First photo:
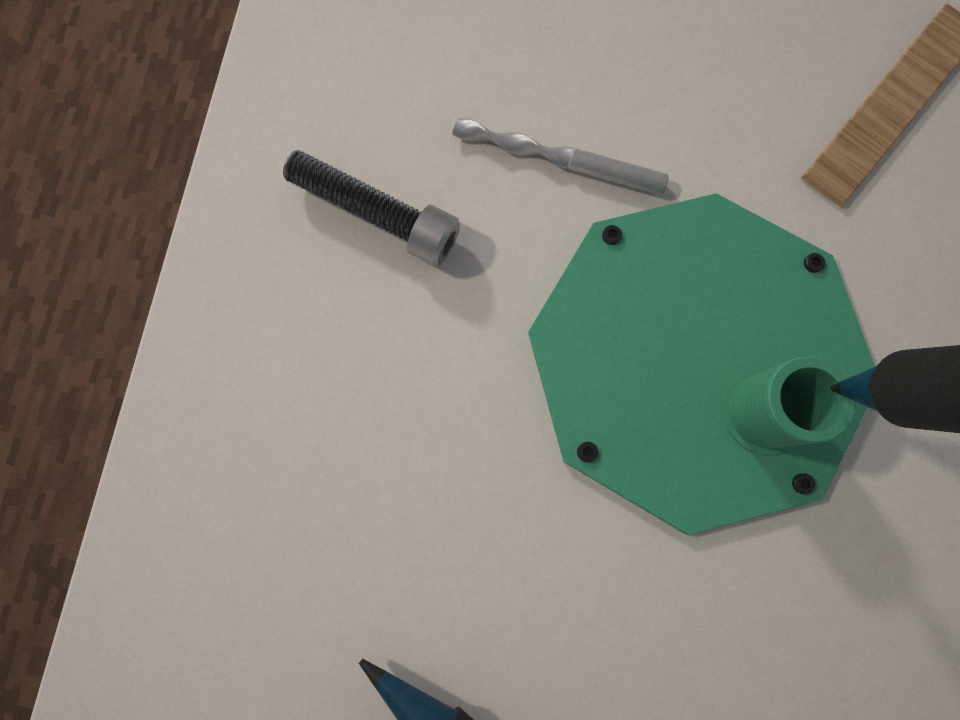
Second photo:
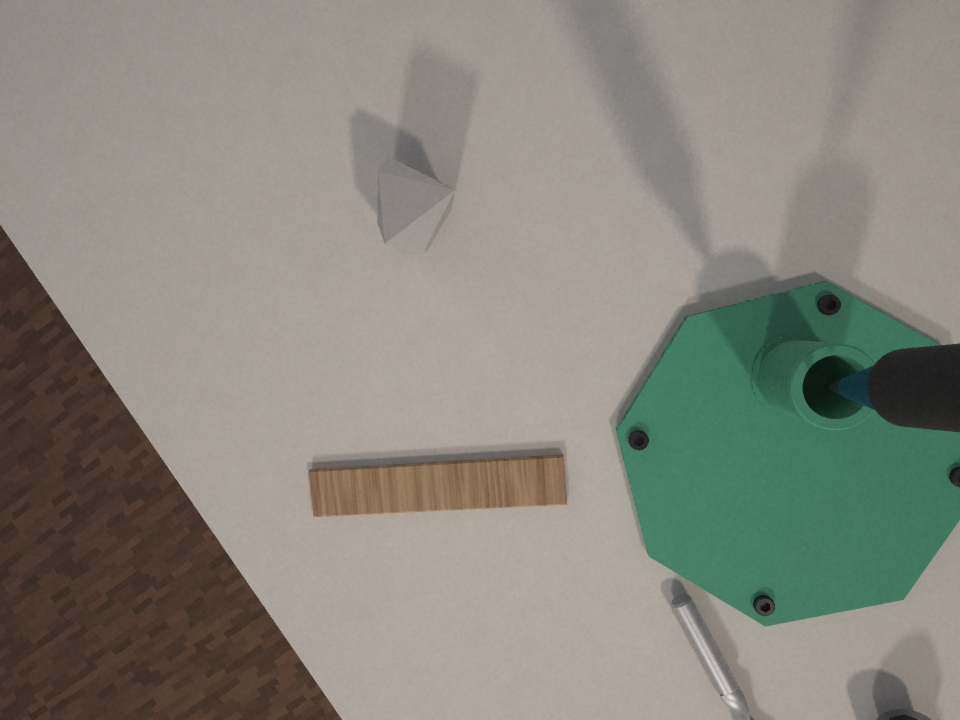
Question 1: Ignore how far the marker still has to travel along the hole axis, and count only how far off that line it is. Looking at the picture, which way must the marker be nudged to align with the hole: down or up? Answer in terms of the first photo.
Down
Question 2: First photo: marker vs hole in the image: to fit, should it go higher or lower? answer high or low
low
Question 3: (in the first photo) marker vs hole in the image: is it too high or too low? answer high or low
high
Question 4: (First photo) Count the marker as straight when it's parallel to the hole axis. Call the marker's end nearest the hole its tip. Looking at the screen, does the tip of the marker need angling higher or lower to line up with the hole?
Lower
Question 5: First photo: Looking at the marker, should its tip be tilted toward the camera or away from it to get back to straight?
toward
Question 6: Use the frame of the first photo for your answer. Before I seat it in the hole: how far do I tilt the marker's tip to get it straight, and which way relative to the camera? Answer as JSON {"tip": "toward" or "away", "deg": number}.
{"tip": "toward", "deg": 2}
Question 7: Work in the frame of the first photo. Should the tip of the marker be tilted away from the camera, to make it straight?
No
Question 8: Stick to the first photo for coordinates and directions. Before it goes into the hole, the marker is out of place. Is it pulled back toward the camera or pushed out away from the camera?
Pushed out
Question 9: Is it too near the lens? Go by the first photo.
No
